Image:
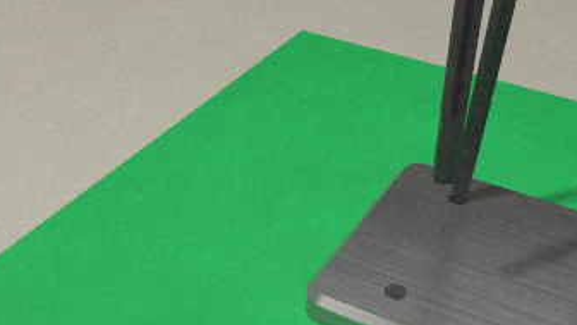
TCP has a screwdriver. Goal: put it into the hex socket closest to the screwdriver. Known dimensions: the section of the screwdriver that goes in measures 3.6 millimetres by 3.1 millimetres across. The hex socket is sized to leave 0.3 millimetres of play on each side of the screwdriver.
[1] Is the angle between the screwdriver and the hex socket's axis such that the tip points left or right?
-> right
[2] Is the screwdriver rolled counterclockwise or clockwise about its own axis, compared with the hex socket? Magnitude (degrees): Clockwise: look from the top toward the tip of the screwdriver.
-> Can't tell exactly from this view: probably between 14.0 deg clockwise and 14.0 deg counterclockwise. A closer look or another angle would help.
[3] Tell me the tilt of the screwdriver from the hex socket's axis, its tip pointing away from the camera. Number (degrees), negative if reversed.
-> -6.5
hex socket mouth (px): [395, 292]
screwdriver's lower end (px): [443, 180]
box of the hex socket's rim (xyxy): [384, 283, 407, 300]
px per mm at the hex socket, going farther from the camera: 4.0
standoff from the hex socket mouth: 2.20 cm
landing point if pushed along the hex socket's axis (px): [419, 293]
